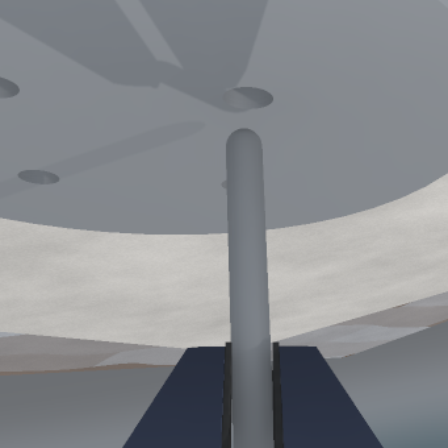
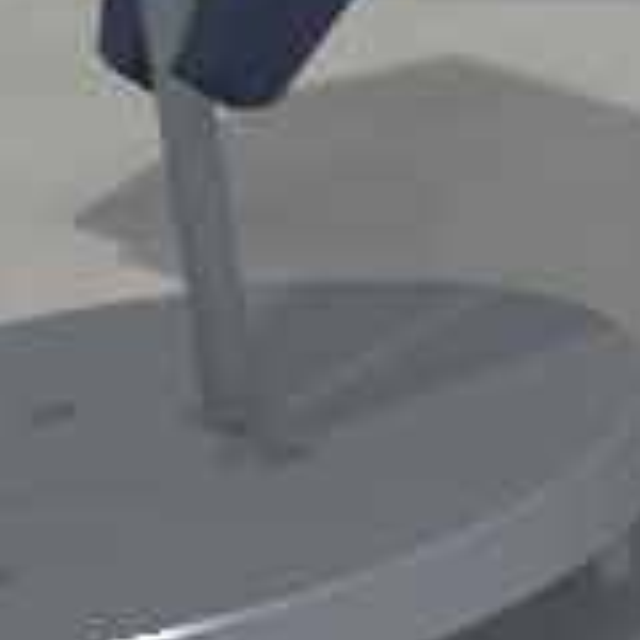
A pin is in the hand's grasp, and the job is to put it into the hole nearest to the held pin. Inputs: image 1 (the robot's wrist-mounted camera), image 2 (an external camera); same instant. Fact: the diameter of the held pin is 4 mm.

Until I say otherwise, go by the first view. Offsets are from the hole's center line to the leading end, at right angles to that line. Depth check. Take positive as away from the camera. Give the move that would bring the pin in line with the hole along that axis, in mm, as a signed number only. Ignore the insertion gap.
-2.8
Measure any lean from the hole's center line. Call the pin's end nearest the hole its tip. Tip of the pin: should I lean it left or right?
Right.
